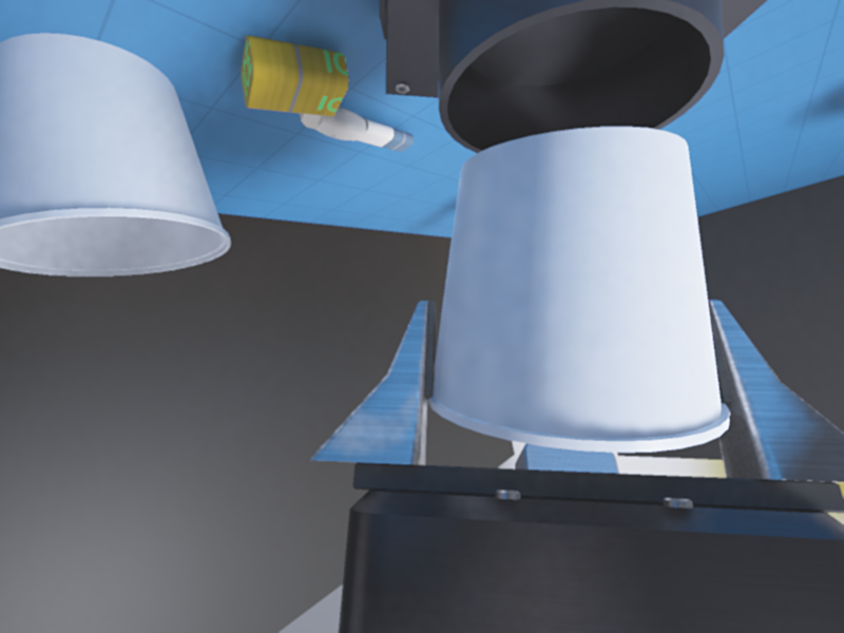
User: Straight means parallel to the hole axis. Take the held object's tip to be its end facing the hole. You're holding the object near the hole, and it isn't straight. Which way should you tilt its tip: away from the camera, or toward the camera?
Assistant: away
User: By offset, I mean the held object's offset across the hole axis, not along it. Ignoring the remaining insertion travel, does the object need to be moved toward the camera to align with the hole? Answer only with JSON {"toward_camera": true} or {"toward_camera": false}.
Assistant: {"toward_camera": true}
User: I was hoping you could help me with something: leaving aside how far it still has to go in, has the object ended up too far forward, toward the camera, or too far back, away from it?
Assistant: back
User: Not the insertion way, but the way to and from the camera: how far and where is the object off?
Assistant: 7.2 mm too far from the camera
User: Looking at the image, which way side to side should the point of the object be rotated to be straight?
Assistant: Left
